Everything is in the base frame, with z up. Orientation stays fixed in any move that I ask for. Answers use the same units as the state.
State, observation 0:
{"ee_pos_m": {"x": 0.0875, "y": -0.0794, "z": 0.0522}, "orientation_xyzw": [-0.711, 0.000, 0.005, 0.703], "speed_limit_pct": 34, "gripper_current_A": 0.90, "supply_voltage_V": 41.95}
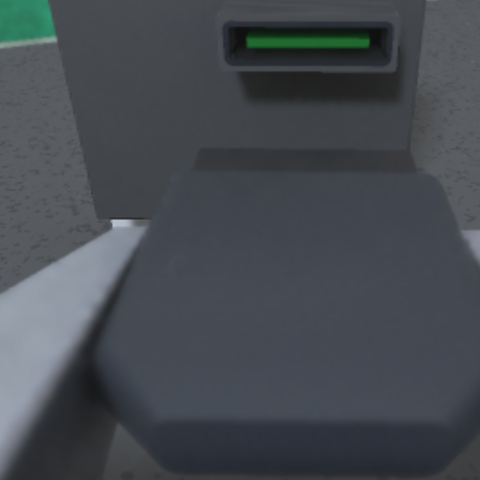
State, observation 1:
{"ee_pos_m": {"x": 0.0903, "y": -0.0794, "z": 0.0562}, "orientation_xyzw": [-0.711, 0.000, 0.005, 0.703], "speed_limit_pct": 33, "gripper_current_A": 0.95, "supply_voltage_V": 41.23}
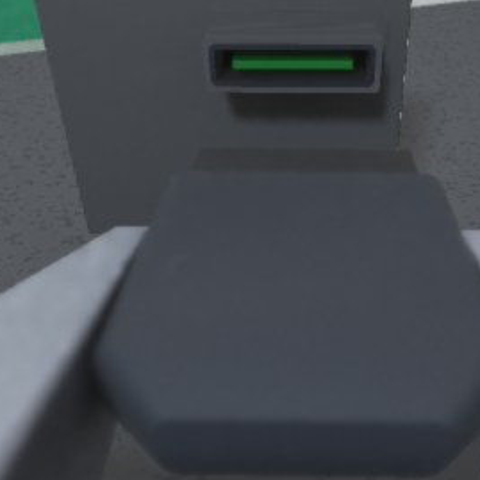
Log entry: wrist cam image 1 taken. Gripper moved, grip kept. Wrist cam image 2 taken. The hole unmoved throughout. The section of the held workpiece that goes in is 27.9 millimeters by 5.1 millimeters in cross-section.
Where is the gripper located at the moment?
{"x": 0.0903, "y": -0.0794, "z": 0.0562}
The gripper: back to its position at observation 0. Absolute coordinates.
{"x": 0.0875, "y": -0.0794, "z": 0.0522}
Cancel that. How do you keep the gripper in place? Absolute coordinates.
{"x": 0.0903, "y": -0.0794, "z": 0.0562}
